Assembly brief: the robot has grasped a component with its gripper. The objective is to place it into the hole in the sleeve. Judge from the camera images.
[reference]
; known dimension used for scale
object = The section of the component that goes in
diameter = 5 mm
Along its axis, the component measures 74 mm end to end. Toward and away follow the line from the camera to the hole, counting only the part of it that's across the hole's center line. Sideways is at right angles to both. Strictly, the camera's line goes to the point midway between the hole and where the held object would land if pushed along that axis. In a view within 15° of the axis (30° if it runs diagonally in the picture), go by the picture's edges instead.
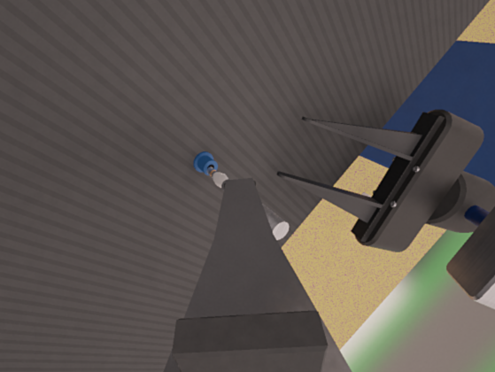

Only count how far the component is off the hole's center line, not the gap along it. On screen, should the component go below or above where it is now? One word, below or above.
above

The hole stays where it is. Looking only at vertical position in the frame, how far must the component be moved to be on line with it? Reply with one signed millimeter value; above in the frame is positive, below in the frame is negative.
+1.6 mm

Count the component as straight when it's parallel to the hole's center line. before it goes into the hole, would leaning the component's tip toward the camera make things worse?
no

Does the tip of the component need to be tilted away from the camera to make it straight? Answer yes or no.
no
